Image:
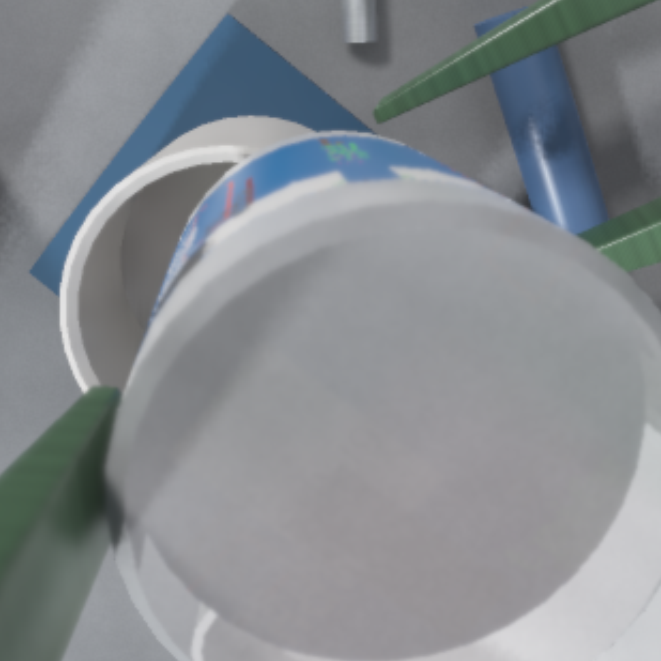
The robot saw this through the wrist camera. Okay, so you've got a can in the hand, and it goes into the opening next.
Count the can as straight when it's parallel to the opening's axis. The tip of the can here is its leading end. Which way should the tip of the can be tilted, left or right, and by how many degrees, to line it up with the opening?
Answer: Right, 4 degrees
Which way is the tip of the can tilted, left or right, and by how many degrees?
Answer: Left, 4 degrees
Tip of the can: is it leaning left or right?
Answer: Left.
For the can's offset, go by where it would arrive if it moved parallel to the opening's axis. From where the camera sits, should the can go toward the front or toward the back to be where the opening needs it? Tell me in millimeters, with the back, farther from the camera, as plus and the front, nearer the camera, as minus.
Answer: +11.1 mm
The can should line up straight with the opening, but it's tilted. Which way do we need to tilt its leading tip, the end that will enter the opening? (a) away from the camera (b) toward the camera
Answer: b
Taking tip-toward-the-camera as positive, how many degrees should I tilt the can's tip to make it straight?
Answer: 3 degrees
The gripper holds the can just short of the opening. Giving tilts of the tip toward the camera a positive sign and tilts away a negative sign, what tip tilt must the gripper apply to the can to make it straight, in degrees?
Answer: +3°
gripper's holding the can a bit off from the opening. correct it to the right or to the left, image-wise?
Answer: to the left
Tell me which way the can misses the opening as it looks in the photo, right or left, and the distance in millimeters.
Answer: Right, 18.2 millimeters
